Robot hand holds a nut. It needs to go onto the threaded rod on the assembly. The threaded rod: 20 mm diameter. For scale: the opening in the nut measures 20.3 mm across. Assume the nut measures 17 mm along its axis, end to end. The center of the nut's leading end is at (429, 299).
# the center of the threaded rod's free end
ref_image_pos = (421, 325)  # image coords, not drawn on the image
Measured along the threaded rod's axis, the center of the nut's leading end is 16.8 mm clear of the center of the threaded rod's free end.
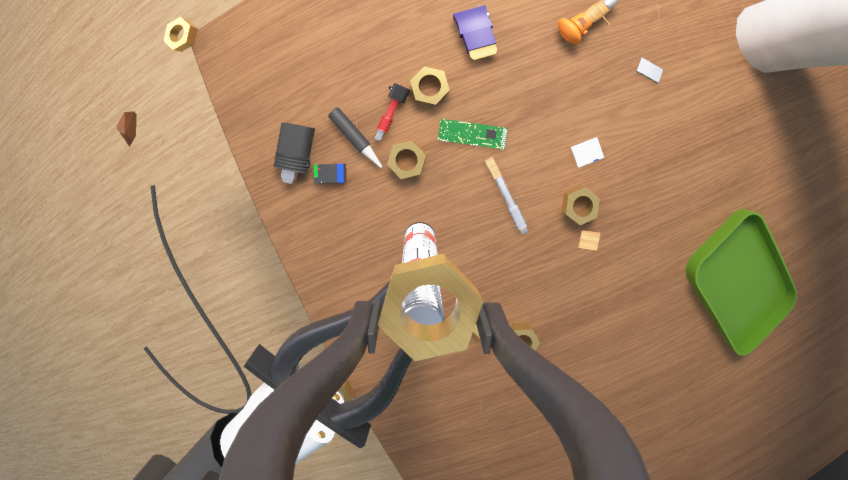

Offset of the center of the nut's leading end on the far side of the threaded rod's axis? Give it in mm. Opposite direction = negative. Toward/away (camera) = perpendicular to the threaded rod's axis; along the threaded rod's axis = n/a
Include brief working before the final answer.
Leading end at (429, 299), threaded rod at (421, 325)
Gap along the axis ≈ 16.8 mm
Pushed straight on, it lands at (428, 282)
Its miss has a component of 42.3 px toward the camera
Scale that way ≈ 2.14 px/mm
Offset = 42.3 / 2.14 = 19.8 mm
Answer: -19.8
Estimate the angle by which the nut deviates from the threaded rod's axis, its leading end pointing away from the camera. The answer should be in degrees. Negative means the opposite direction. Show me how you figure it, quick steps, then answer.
If it were straight, the nut would be seen about 25° from end-on
It's seen about 16° from end-on
Its tail end leans 25 - 16 = 9° toward the camera, so its leading end points away from the camera
Answer: +9
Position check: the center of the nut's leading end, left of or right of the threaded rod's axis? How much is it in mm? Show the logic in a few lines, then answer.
Leading end at (429, 299), threaded rod at (421, 325)
Gap along the axis ≈ 16.8 mm
Pushed straight on, it lands at (428, 282)
Its miss has a component of 8.0 px right
Scale that way ≈ 2.38 px/mm
Offset = 8.0 / 2.38 = 3.4 mm
Answer: right, 3.4 mm
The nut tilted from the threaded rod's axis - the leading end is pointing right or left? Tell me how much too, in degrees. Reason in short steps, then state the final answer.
Leading end at (429, 299)
10 mm back along its center line: (429, 307)
If it were straight, that would be at (429, 311)
The difference has a component of 0.2 px right
At about 2.82 px/mm, that's 0.2 / 2.82 = 0.1 mm
Its tail end leans asin(0.1 / 10) = 1° that way, so its leading end points left
Answer: left, 1 deg
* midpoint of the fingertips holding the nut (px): (428, 309)
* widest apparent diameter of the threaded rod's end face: 42 px
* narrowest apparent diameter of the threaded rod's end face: 37 px
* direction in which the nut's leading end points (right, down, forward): [-0.02, -0.15, 0.99]
